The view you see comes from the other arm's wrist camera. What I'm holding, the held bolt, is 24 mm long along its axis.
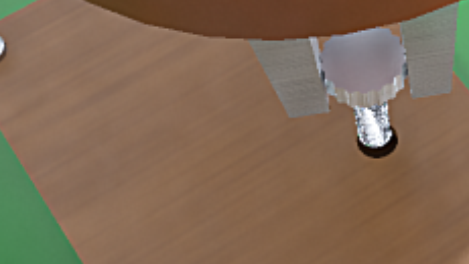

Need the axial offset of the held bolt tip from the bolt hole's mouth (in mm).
1.1
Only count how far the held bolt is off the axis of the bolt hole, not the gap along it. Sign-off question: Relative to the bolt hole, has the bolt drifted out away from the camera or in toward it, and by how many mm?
Out away from the camera, 0.7 mm
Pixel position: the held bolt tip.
[374, 134]
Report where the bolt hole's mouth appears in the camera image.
[377, 139]
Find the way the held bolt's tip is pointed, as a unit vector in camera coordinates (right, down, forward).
[-0.03, 0.50, 0.86]
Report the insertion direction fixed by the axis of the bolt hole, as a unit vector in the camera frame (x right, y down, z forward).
[-0.03, 0.45, 0.89]
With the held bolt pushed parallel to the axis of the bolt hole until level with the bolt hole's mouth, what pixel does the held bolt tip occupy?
[375, 136]
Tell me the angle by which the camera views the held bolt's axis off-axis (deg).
32.6
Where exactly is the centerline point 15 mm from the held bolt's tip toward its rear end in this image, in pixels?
[367, 87]
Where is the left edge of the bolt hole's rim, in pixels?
[356, 143]
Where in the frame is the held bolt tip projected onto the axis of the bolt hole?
[376, 137]
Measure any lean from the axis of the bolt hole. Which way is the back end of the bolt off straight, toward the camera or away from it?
Away from the camera, by 3.5°.
